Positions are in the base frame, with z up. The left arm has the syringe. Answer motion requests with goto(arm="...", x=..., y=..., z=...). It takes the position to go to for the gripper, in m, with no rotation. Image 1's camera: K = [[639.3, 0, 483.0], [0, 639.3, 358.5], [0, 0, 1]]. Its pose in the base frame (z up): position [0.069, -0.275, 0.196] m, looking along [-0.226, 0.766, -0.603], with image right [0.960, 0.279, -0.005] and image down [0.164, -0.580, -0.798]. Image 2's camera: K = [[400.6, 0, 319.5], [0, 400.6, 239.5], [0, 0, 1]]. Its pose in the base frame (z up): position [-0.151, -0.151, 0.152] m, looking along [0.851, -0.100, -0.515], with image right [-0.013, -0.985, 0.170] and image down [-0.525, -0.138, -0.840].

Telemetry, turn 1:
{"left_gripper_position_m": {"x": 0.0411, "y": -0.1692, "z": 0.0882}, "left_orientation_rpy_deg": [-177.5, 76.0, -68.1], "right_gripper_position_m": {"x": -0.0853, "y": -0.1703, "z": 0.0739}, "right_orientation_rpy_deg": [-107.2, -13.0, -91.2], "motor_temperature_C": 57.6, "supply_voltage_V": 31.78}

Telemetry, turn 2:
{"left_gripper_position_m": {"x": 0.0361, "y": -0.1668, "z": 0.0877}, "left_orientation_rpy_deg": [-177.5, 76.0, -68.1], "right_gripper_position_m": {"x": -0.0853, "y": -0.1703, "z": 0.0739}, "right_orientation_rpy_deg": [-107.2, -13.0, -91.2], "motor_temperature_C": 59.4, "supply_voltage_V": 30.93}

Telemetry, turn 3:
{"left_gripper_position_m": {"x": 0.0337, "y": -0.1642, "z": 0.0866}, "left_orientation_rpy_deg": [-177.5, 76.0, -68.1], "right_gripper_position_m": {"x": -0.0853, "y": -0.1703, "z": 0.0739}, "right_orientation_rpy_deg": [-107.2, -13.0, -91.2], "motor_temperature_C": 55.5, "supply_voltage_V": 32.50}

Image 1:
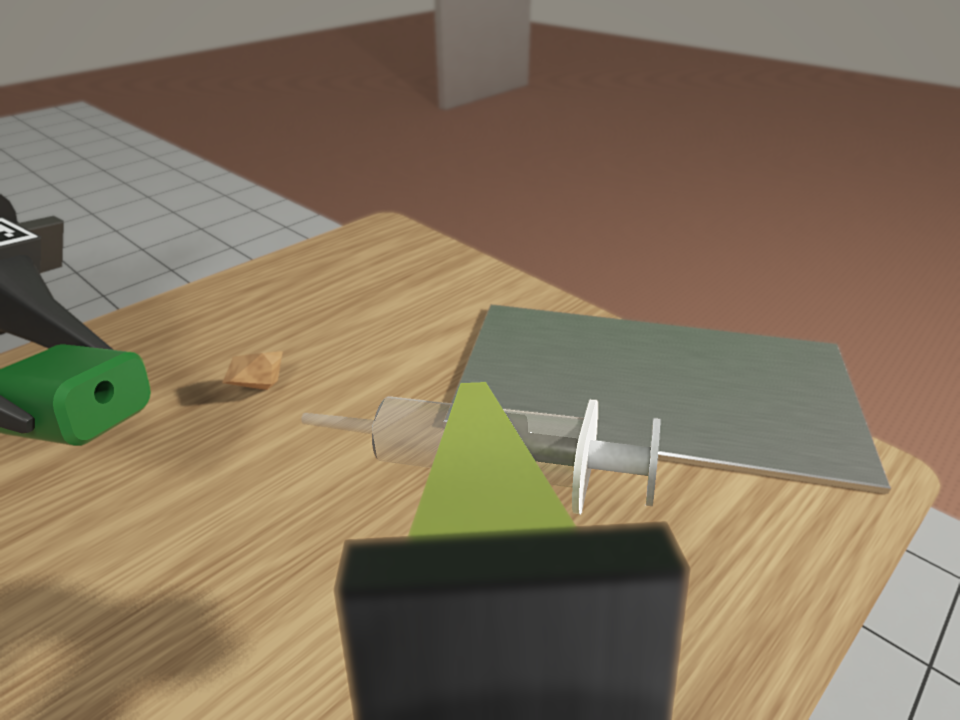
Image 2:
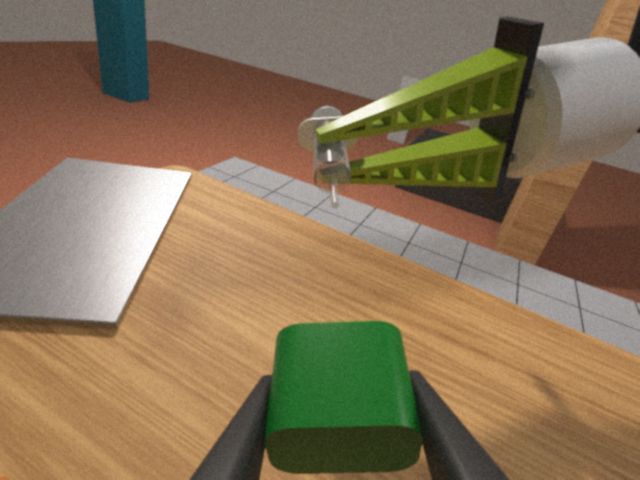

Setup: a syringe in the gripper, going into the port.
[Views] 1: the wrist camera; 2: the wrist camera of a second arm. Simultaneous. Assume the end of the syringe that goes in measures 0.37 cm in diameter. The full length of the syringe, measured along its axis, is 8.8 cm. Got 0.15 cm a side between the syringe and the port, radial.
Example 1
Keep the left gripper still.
goto(arm="left", x=0.0337, y=-0.1642, z=0.0866)
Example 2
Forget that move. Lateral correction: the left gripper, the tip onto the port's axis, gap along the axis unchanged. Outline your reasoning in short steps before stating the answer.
Now at {"x": 0.0337, "y": -0.1642, "z": 0.0866}
Move by {"x": -0.0001, "y": -0.0007, "z": 0.0007}
x: 0.0337 - 0.0001 = 0.0336
y: -0.1642 - 0.0007 = -0.1649
z: 0.0866 + 0.0007 = 0.0873
=> goto(arm="left", x=0.0336, y=-0.1649, z=0.0873)
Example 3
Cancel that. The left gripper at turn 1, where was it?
{"x": 0.0411, "y": -0.1692, "z": 0.0882}
